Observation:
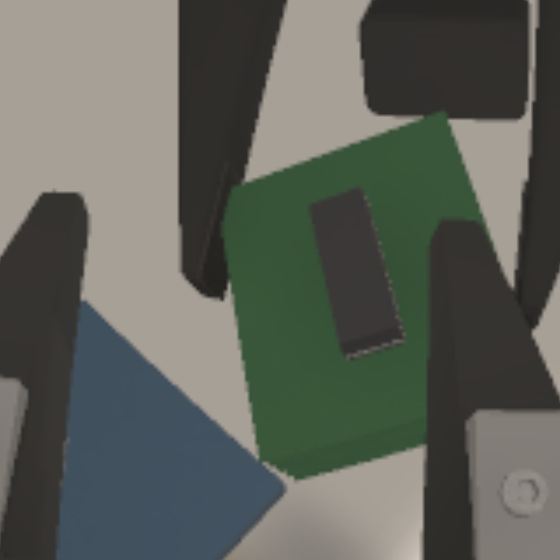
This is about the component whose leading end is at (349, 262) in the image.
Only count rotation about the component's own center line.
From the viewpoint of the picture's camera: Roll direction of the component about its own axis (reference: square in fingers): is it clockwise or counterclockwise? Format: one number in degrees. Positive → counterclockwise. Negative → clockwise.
+23
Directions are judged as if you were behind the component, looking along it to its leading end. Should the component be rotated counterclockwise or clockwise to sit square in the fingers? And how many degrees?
Counterclockwise, 23°
